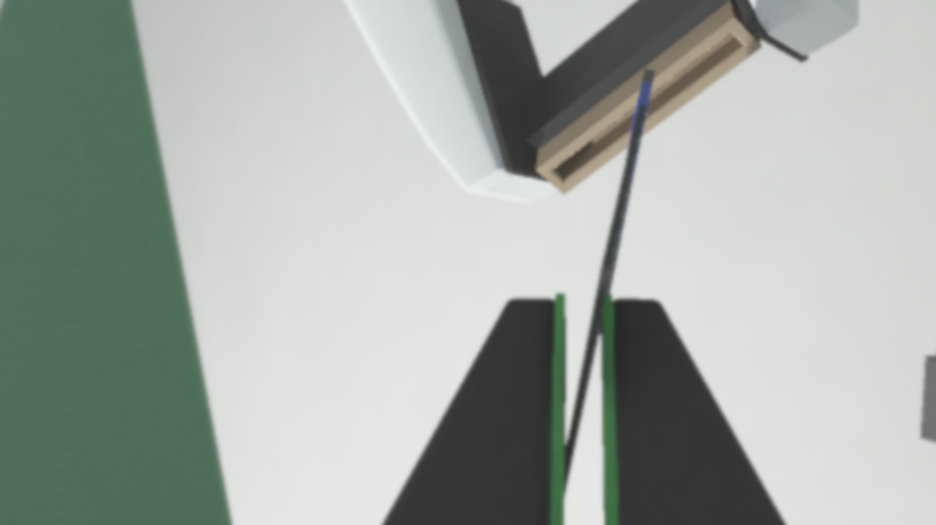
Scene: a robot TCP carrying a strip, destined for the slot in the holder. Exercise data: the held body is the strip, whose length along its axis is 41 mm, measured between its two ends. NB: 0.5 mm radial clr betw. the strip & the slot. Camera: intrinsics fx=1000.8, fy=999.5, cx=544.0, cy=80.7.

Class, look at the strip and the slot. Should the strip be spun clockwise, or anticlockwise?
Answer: clockwise
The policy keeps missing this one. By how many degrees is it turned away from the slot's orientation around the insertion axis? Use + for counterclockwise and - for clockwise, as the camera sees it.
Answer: 39°
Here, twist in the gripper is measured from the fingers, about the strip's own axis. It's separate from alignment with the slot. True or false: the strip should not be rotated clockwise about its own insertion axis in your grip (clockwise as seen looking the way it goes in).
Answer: True
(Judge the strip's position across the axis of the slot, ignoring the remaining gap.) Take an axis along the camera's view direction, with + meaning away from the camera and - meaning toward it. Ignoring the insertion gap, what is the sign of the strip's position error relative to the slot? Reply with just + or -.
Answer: +
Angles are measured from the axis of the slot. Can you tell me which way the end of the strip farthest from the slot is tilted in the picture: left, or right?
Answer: Left
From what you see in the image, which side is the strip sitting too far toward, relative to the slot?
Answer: The left
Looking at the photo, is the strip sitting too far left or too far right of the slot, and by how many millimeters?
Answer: Too far left, 2 mm
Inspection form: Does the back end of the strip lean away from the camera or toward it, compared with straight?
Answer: The back end leans 7° toward the camera.
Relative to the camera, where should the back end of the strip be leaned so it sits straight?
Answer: Away from the camera
